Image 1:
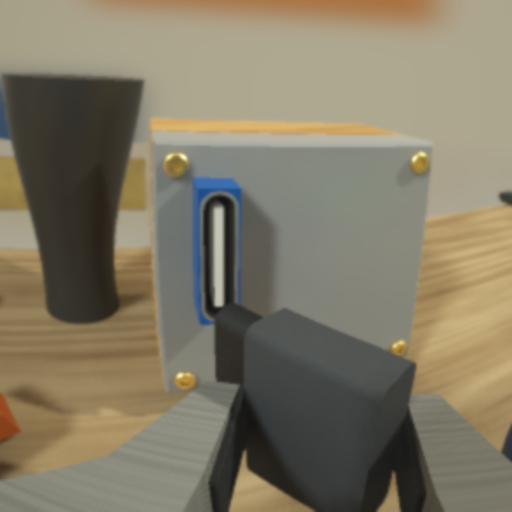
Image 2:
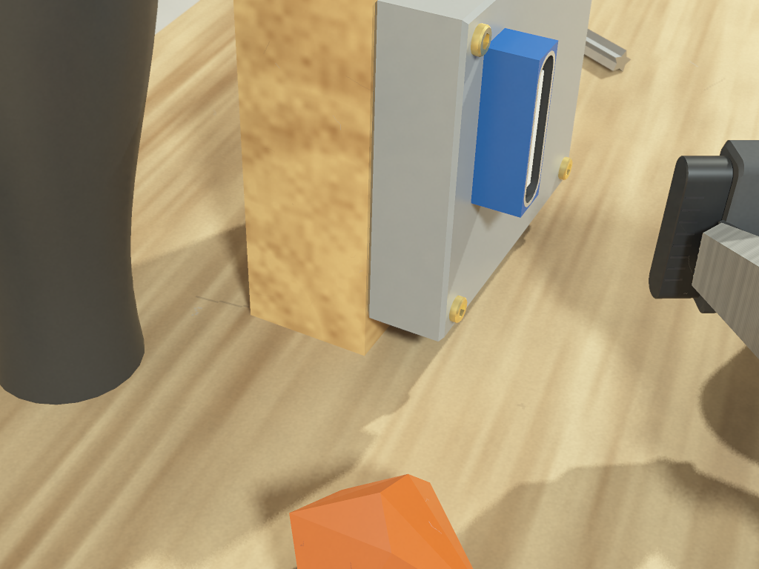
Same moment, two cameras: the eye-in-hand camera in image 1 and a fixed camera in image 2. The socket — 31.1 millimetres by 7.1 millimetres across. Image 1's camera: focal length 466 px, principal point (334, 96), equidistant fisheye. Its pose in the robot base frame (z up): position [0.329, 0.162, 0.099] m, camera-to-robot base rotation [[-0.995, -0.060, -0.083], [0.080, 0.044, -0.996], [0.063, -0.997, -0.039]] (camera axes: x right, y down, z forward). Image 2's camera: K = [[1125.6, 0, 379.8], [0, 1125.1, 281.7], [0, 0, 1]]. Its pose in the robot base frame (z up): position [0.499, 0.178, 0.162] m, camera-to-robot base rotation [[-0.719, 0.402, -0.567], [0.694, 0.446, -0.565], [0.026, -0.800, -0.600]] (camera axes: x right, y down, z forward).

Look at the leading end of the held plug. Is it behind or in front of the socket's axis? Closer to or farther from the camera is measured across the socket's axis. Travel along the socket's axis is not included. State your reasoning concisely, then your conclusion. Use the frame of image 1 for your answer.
Image 1: leading end at (228, 374), socket at (219, 260)
Image 2: leading end at (666, 229), socket at (538, 131)
Let g be the gap along the axis, d the offset away from image 1's camera, and s the offset to the right in image 1
s ≈ -6.7 mm
In image 1 it looks 19.9 mm out along the axis: 0.42 g + 0.9 d + 0.07 s = 19.9
In image 2 it looks 27.5 mm out along the axis: 0.96 g + 0.19 d + 0.18 s = 27.5
Solving: g = 28.0 mm, d = 9.6 mm
Answer: behind
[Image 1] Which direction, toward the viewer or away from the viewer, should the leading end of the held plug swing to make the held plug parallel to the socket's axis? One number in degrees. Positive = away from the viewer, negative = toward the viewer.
12
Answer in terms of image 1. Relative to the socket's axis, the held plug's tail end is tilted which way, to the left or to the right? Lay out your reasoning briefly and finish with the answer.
Leading end at (228, 374)
30 mm back along its center line: (374, 453)
If it were straight, that would be at (279, 498)
The difference has a component of 108.6 px to the right
At about 7.2 px/mm, that's 108.6 / 7.2 = 15.1 mm
Its tail end leans asin(15.1 / 30) = 30° that way, so its leading end points to the left
Answer: right
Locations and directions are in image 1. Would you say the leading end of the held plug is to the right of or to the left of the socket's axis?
left
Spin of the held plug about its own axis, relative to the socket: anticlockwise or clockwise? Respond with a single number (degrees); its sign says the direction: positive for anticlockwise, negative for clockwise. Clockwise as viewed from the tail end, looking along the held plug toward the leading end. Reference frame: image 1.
0
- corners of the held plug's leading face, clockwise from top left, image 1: (212, 310), (241, 298), (242, 423), (218, 438)
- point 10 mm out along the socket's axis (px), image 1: (227, 279)
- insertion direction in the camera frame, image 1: [-0.39, -0.06, 0.92]
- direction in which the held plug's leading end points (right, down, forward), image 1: [-0.82, -0.10, 0.56]
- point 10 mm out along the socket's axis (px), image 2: (589, 145)
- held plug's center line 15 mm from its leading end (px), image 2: (744, 229)
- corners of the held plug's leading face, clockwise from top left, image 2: (678, 150), (689, 169), (655, 304), (646, 283)
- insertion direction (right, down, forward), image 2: [-0.89, -0.29, 0.35]
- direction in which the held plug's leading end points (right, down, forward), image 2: [-1.00, 0.01, -0.10]
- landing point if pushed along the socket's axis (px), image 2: (526, 189)
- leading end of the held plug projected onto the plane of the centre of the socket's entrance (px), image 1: (204, 304)
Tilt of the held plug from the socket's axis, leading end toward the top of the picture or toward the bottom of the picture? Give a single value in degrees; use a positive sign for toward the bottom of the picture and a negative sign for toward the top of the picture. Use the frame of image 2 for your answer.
15
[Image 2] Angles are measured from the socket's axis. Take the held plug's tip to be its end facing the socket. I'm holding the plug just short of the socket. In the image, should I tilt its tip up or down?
Up
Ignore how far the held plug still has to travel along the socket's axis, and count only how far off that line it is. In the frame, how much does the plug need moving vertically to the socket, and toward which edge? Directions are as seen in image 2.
11.3 mm, toward the top edge
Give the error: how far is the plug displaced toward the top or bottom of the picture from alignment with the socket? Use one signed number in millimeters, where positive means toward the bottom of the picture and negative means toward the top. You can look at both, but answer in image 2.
+11.3 mm
